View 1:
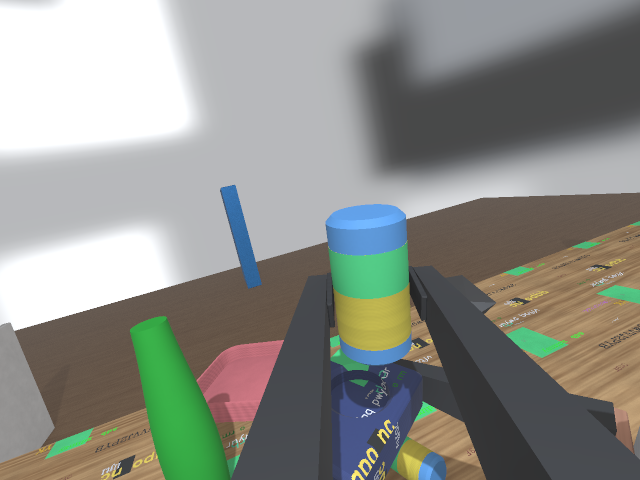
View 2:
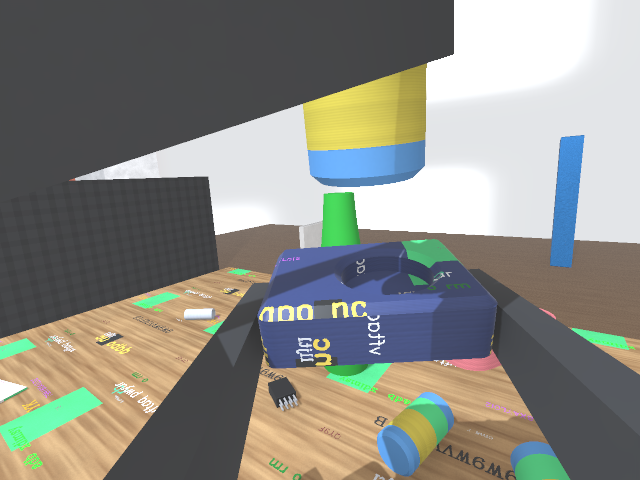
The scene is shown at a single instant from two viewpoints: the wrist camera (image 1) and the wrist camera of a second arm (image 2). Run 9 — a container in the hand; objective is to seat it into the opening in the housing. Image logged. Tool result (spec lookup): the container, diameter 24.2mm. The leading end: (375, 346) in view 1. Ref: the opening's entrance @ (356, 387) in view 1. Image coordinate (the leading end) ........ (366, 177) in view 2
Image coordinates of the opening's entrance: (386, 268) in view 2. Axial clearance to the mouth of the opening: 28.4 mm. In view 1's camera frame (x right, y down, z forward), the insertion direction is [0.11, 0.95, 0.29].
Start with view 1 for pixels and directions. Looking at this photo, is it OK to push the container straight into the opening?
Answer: No. Move the container 8 mm left and 12 mm farther from the camera. Then guide it straight in.
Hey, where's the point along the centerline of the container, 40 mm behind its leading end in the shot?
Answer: (366, 235)
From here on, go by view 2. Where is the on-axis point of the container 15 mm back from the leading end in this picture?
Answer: (363, 103)
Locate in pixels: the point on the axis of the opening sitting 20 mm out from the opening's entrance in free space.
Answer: (385, 199)
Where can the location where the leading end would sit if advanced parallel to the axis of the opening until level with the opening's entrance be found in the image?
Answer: (370, 293)
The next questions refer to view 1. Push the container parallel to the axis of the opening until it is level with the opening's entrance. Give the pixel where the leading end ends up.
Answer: (379, 411)
